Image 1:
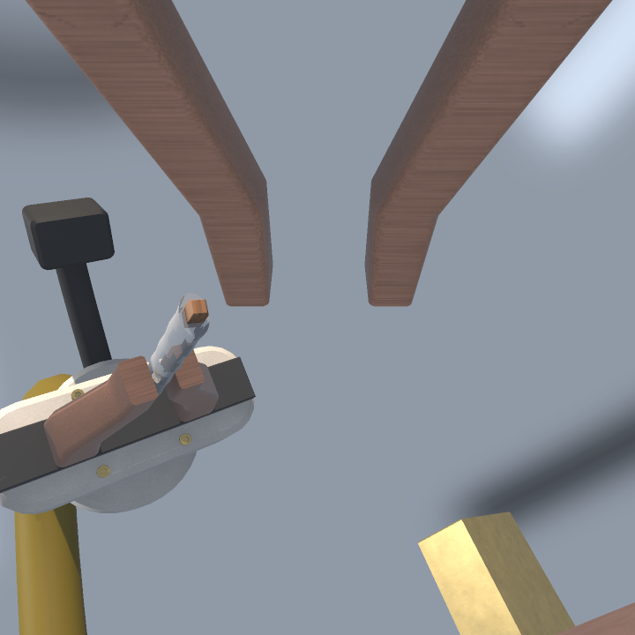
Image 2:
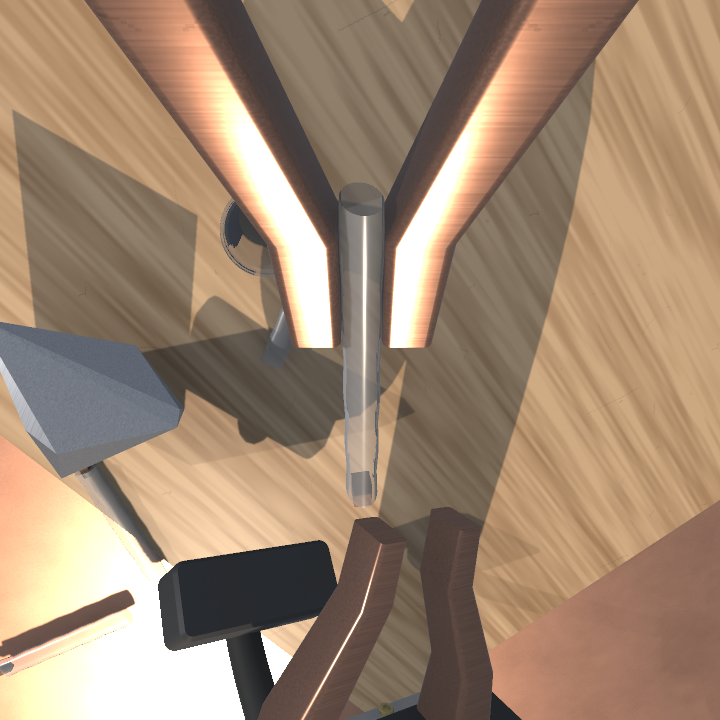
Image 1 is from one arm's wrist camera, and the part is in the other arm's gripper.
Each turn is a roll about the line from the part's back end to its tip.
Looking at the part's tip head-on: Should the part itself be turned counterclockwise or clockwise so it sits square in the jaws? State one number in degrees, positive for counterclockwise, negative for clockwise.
+10.0
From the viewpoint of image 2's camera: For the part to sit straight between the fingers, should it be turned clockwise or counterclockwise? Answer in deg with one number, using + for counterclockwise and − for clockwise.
-10.0
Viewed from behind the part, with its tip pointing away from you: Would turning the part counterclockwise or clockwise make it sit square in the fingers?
clockwise
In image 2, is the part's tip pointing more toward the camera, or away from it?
away
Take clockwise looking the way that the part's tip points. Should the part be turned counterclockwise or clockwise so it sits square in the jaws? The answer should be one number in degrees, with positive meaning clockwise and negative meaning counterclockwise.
+10.0
